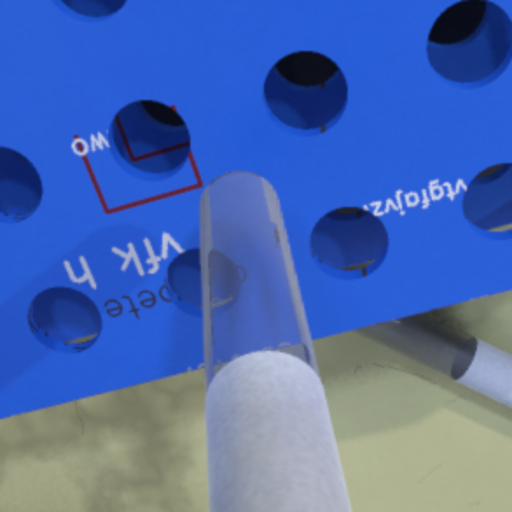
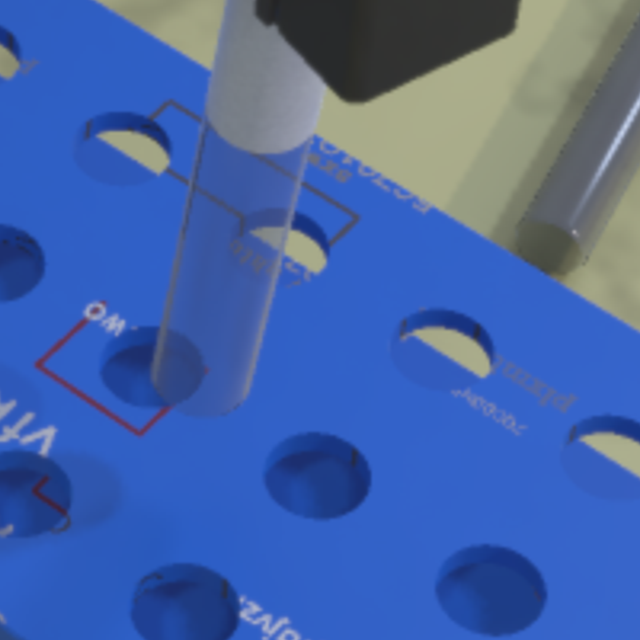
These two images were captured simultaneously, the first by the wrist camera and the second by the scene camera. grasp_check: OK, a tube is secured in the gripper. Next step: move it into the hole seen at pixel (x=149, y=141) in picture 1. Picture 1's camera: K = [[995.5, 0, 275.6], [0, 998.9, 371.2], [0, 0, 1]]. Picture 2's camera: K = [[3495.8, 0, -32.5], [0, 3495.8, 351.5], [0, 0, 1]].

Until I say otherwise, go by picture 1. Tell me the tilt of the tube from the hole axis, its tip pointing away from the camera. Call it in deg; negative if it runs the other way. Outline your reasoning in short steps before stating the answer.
Tip at (239, 207)
50 mm back along its center line: (264, 396)
If it were straight, that would be at (203, 397)
The difference has a component of 18.1 px towards the camera
At about 8.89 px/mm, that's 18.1 / 8.89 = 2.0 mm
Its back end leans asin(2.0 / 50) = 2° that way, so its tip points away from the camera
Answer: +2

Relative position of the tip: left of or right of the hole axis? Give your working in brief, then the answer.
Tip at (239, 207), hole at (149, 141)
Gap along the axis ≈ 16.3 mm
Pushed straight in, it lands at (246, 169)
Its miss has a component of 101.0 px right
Scale that way ≈ 6.61 px/mm
Offset = 101.0 / 6.61 = 15.3 mm
Answer: Right

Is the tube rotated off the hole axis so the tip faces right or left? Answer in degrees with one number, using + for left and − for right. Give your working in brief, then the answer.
Tip at (239, 207)
50 mm back along its center line: (264, 396)
If it were straight, that would be at (203, 397)
The difference has a component of 56.9 px right
At about 10.33 px/mm, that's 56.9 / 10.33 = 5.5 mm
Its back end leans asin(5.5 / 50) = 6° that way, so its tip points left
Answer: +6
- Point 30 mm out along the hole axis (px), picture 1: (114, 214)
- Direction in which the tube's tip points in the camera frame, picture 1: [-0.08, -0.50, 0.86]
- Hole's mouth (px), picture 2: (151, 366)
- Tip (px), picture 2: (200, 379)
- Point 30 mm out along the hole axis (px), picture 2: (163, 202)
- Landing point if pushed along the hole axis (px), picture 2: (192, 465)
